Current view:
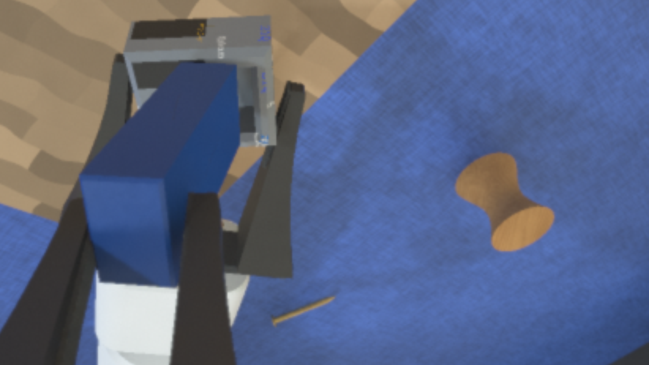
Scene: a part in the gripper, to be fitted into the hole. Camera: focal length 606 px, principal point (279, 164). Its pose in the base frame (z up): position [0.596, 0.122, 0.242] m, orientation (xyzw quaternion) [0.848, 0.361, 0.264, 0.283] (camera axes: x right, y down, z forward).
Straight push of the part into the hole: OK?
Not yet. Tilt the part's tail end 11° to the right and 17° away from the viewer, pivoting on its leading end. Shift the part 4.0 mm to the right and 6.7 mm away from the viewer. Then push it straight in.
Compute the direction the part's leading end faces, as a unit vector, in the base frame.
[0.45, 0.11, -0.89]
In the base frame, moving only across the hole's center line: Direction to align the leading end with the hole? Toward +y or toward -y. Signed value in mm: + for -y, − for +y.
+2.0
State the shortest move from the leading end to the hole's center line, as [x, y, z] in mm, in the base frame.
[7.5, -2.0, 0.5]
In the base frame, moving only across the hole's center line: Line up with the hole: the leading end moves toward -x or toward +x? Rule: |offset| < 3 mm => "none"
+x
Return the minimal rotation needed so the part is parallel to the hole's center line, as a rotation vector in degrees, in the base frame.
[4, 19, 4]
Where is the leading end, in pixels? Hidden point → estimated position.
(212, 103)
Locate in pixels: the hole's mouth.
(225, 107)
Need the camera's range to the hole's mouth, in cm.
18.3 cm
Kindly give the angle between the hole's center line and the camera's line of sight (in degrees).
40°
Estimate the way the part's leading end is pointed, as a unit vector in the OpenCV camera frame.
[0.13, -0.45, 0.88]
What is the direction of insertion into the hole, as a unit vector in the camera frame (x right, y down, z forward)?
[-0.02, -0.71, 0.70]
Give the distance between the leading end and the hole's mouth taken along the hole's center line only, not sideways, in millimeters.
6.8 mm
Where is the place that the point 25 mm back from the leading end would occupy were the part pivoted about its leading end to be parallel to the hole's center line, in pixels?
(206, 166)
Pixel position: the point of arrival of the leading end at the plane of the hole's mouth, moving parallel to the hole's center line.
(213, 88)
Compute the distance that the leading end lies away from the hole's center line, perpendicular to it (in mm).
7.8 mm
